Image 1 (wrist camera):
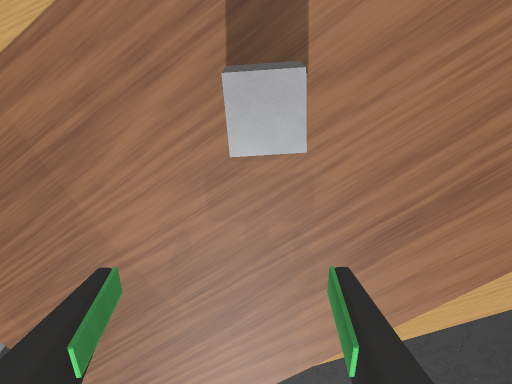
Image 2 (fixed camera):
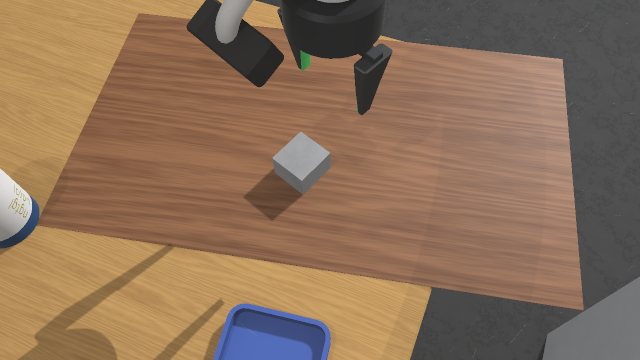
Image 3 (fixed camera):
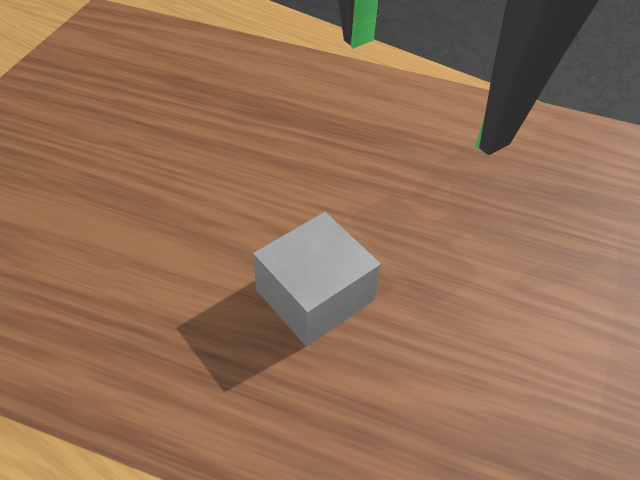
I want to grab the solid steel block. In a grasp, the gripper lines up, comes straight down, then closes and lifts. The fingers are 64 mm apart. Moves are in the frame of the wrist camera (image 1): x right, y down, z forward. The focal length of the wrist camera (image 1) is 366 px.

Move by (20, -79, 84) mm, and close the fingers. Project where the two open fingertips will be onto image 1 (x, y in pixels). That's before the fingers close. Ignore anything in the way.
(215, 95) and (334, 94)

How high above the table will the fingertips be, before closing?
9 mm

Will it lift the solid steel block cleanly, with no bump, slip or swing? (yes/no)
yes

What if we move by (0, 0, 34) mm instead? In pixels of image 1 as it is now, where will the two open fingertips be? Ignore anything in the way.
(151, 259) and (311, 258)

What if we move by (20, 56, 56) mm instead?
(208, 371) and (347, 371)
